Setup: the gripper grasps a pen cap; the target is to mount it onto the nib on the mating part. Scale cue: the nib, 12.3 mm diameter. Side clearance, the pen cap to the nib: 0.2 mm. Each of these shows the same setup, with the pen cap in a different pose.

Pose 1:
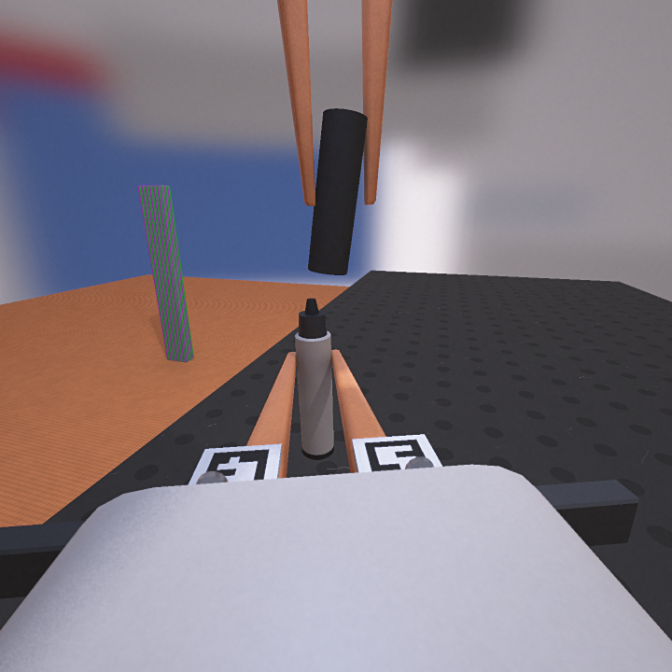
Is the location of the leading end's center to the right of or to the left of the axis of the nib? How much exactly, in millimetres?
Right, 7 mm

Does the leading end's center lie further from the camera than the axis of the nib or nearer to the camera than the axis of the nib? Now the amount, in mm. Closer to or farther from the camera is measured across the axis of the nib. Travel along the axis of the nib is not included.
Nearer, 3 mm
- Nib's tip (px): (311, 299)
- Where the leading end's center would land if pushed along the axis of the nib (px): (328, 300)
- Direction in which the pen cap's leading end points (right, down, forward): [-0.12, 0.95, 0.30]
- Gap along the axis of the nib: 11 mm

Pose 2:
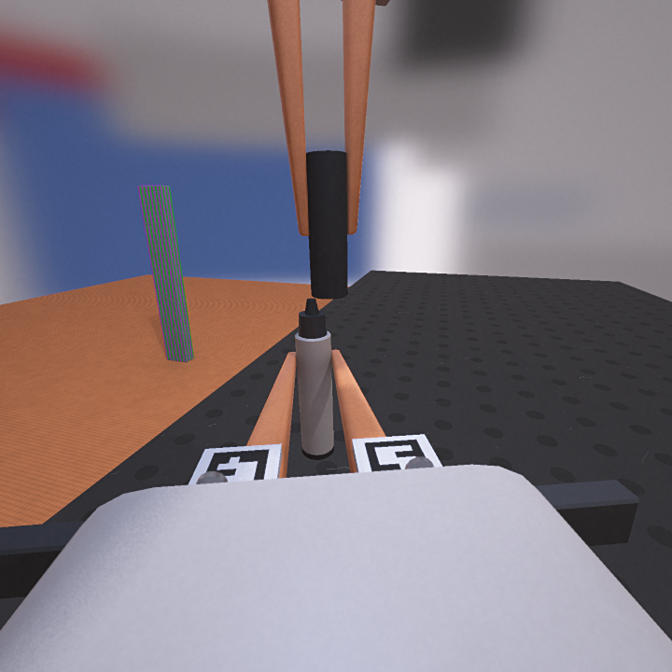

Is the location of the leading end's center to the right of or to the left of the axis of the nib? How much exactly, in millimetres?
Right, 8 mm

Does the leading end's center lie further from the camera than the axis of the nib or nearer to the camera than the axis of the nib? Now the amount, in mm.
Further, 6 mm
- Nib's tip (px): (311, 299)
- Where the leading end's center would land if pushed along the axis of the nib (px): (329, 295)
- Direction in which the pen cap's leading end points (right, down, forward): [0.02, 0.94, 0.34]
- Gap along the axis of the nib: 0 mm

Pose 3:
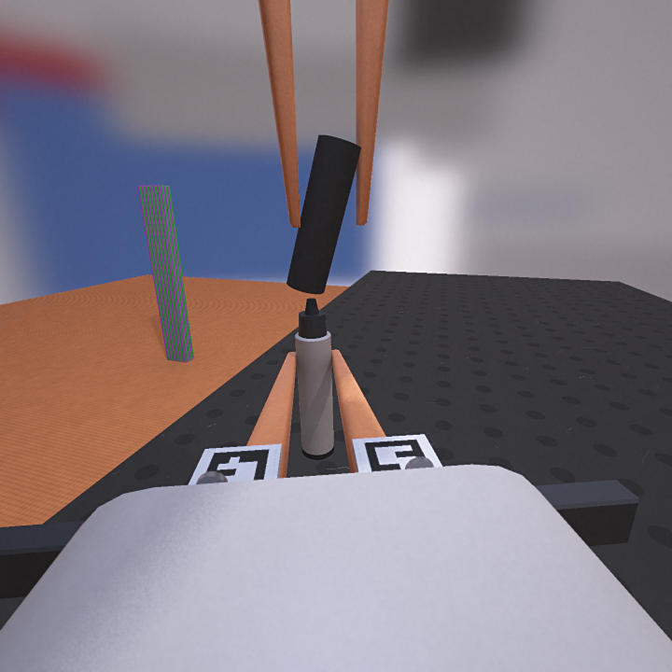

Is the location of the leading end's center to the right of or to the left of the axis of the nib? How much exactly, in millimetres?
Left, 2 mm

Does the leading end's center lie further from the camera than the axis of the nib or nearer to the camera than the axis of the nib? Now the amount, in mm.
0 mm
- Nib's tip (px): (311, 299)
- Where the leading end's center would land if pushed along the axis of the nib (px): (305, 299)
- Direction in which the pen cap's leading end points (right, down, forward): [-0.26, 0.90, 0.34]
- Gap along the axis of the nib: 5 mm

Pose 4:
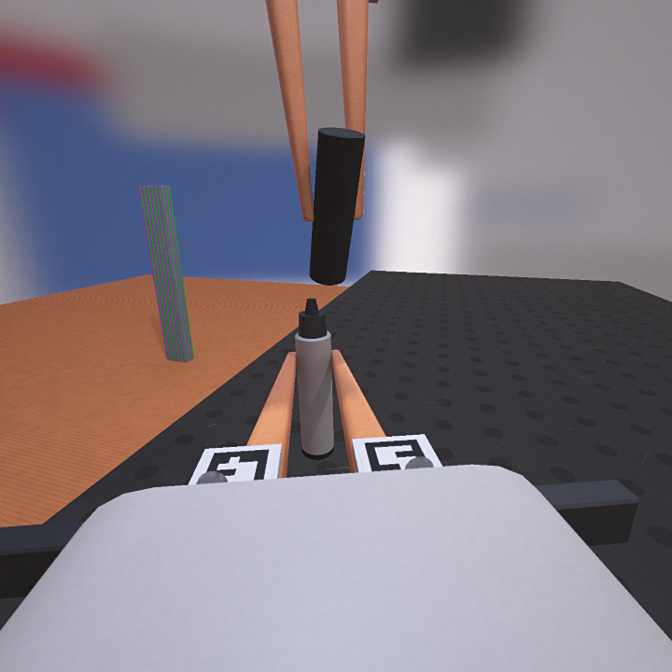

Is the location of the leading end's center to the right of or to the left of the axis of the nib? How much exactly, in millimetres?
Right, 7 mm

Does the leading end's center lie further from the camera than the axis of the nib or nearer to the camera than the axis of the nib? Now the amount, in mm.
Further, 8 mm
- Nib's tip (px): (311, 299)
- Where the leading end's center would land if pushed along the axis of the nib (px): (328, 294)
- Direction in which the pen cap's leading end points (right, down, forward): [-0.10, 0.76, 0.64]
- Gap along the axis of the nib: 8 mm

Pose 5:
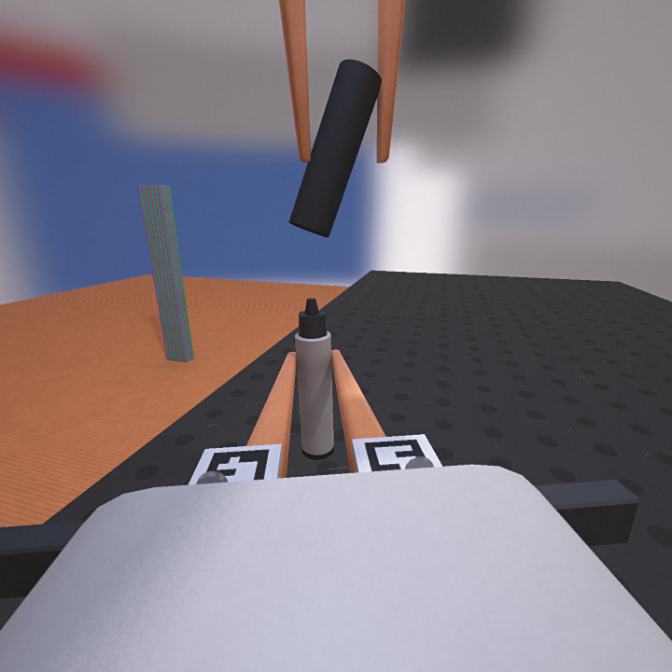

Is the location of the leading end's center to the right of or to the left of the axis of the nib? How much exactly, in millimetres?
0 mm

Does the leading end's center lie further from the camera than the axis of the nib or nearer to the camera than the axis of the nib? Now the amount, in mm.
Nearer, 6 mm
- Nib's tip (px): (311, 299)
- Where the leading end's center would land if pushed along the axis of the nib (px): (312, 302)
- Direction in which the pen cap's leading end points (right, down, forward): [-0.34, 0.92, 0.19]
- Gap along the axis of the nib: 27 mm

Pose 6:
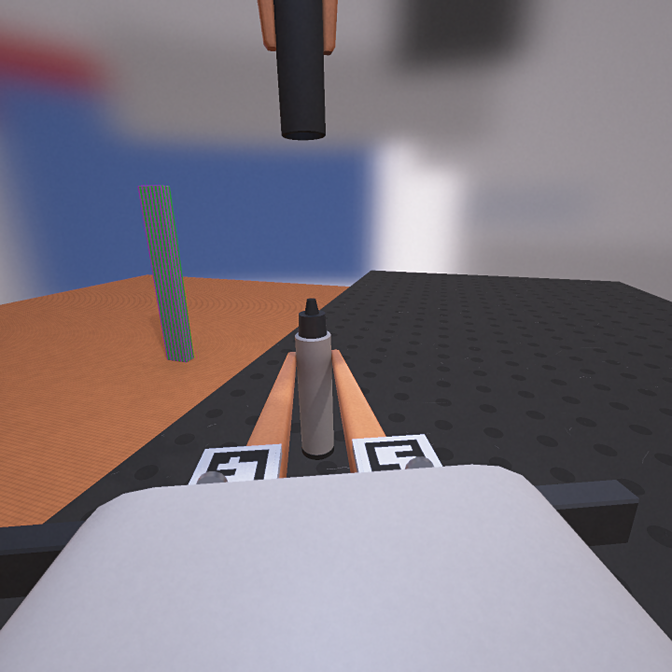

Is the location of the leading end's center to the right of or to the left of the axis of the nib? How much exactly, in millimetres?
0 mm

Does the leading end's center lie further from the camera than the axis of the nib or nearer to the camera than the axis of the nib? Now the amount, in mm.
0 mm
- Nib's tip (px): (311, 299)
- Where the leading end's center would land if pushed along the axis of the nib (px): (311, 299)
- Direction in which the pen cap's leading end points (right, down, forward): [0.02, 0.94, 0.34]
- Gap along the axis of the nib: 59 mm

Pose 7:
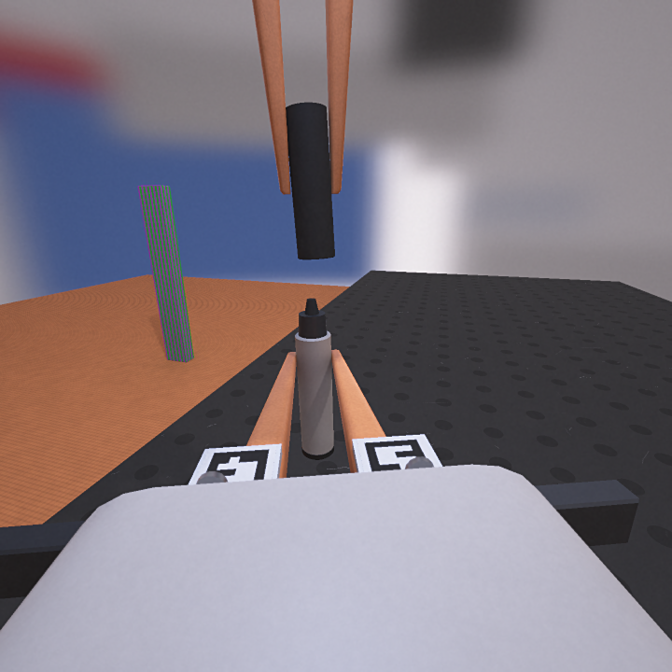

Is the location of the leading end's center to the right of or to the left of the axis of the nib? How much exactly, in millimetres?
Right, 3 mm

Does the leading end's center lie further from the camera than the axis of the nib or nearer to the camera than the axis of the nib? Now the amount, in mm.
Further, 8 mm
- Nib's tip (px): (311, 299)
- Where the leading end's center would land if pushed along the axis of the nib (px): (318, 294)
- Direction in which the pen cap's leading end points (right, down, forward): [0.06, 0.95, 0.31]
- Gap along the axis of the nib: 16 mm

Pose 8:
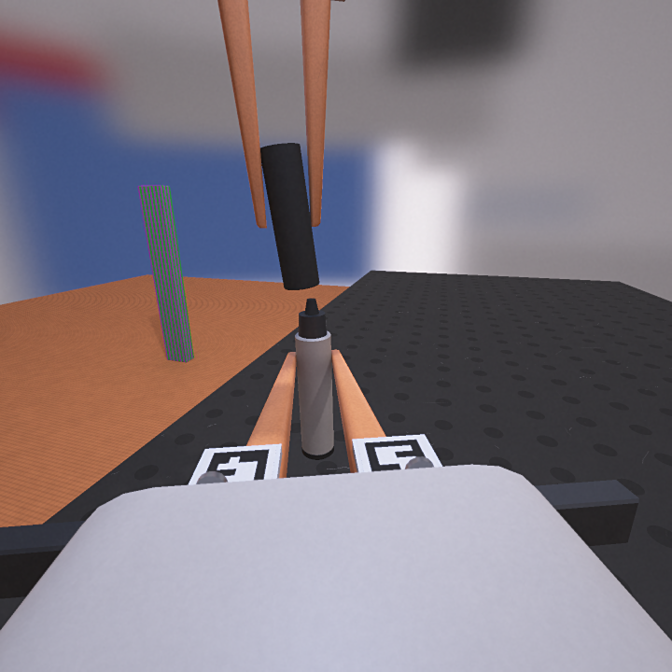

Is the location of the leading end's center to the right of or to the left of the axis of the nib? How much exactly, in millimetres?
Left, 4 mm

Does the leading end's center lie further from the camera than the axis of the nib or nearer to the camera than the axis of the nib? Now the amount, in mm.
Further, 11 mm
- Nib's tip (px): (311, 299)
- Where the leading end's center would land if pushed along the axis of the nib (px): (302, 293)
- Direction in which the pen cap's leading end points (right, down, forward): [0.12, 0.93, 0.36]
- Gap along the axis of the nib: 3 mm
